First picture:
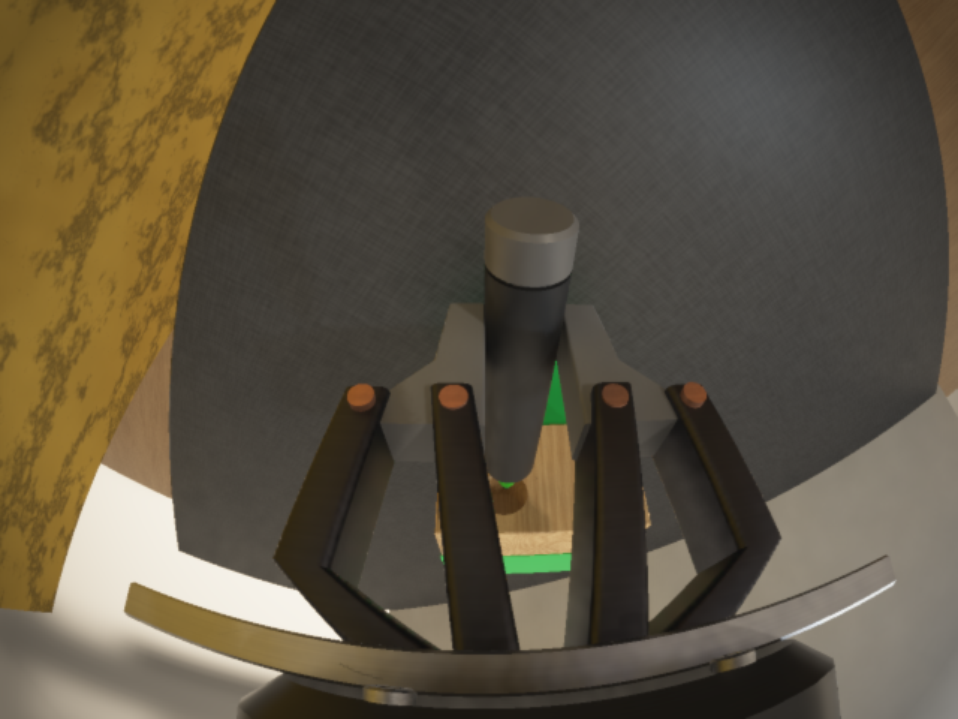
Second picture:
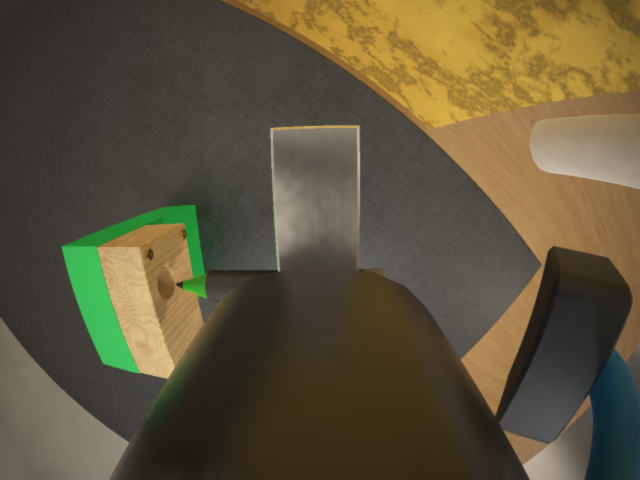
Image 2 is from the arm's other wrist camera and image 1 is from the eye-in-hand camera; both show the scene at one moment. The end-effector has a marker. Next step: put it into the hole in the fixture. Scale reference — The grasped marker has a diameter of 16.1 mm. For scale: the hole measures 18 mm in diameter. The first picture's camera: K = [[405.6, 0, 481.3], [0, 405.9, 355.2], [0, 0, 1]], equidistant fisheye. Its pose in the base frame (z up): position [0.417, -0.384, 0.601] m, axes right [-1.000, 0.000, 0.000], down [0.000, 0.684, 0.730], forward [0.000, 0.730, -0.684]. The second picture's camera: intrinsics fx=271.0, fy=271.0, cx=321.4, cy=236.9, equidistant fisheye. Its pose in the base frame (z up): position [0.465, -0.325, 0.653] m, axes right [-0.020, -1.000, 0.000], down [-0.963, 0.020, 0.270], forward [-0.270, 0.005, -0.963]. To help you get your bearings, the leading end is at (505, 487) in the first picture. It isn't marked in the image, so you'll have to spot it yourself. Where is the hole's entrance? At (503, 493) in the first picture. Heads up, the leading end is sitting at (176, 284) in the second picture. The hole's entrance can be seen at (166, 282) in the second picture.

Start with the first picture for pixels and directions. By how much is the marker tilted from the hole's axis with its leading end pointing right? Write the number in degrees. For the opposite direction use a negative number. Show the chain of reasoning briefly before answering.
Leading end at (505, 487)
50 mm back along its center line: (514, 407)
If it were straight, that would be at (515, 407)
The difference has a component of 0.1 px left
At about 3.84 px/mm, that's 0.1 / 3.84 = 0.0 mm
Its tail end leans asin(0.0 / 50) = 0° that way
Answer: 0
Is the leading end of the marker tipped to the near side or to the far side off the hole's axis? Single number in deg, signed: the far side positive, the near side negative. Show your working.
If it were straight, the marker would be seen about 25° from end-on
It's seen about 25° from end-on
Its tail end leans 25 - 25 = 0°
Answer: 0
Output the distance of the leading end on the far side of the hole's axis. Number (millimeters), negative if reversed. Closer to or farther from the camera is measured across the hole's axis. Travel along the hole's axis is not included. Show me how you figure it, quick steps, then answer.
The first picture: leading end at (505, 487), hole at (503, 493)
The second picture: leading end at (176, 284), hole at (166, 282)
Let g be the gap along the axis, d the offset away from the first picture's camera, and s the offset to the right in the first picture
s ≈ 0.4 mm
In the first picture it looks 2.1 mm out along the axis: 0.41 g + 0.91 d = 2.1
In the second picture it looks 5.5 mm out along the axis: 0.84 g + 0.52 d + 0.17 s = 5.5
Solving: g = 7.0 mm, d = -0.8 mm
Answer: -0.8
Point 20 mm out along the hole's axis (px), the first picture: (506, 469)
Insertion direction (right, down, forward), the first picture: [0.00, 0.68, 0.73]
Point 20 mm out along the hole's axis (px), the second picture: (198, 284)
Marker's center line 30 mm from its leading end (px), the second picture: (228, 286)
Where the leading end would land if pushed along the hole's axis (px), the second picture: (166, 284)
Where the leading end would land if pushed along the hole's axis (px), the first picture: (504, 495)
